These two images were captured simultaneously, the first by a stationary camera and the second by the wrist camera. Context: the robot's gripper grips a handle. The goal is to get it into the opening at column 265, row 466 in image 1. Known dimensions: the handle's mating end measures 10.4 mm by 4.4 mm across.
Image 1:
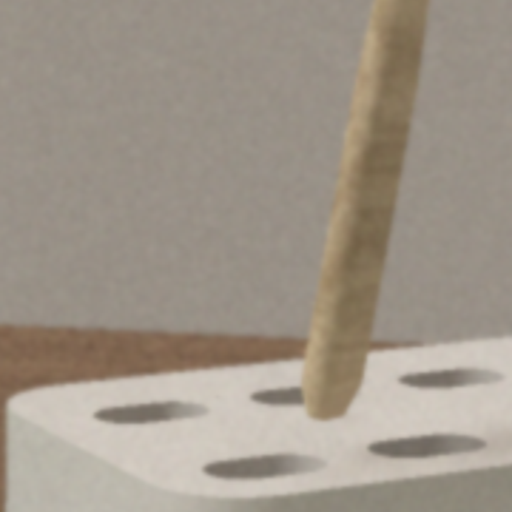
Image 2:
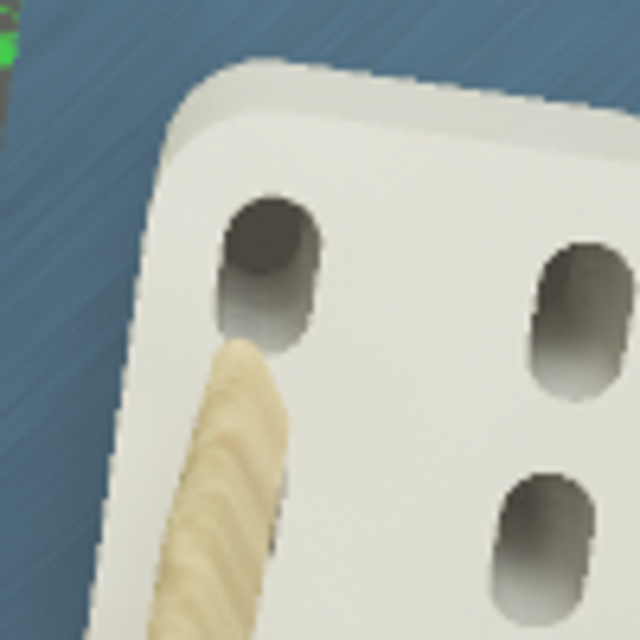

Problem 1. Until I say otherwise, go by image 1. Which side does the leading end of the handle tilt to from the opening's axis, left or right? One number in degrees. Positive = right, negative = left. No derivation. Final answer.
-9
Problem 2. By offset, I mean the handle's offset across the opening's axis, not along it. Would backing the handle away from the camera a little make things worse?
Yes
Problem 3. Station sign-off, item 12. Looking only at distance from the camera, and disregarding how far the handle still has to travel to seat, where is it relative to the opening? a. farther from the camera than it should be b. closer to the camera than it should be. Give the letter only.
a
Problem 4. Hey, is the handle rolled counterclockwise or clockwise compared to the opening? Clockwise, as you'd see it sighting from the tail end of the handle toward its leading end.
Counterclockwise
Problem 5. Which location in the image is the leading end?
(325, 415)
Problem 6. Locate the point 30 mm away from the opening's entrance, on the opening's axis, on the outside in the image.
(269, 205)
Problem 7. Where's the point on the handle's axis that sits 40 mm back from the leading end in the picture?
(388, 74)
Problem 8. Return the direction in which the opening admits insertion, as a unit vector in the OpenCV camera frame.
[-0.02, 0.99, 0.11]
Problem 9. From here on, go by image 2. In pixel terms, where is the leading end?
(255, 375)
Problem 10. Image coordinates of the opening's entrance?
(267, 276)
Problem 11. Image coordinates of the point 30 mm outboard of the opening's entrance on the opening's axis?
(271, 360)
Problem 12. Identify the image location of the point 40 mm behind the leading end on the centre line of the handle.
(207, 590)
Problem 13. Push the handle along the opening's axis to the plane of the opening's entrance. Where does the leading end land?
(255, 361)
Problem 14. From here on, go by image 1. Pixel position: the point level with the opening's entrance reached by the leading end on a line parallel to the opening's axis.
(324, 458)
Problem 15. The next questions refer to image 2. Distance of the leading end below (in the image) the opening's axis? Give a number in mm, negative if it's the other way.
7.8
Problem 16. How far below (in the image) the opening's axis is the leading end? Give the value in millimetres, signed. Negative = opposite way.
7.8
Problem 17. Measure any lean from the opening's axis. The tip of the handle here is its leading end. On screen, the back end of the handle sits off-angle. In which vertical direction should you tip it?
Up
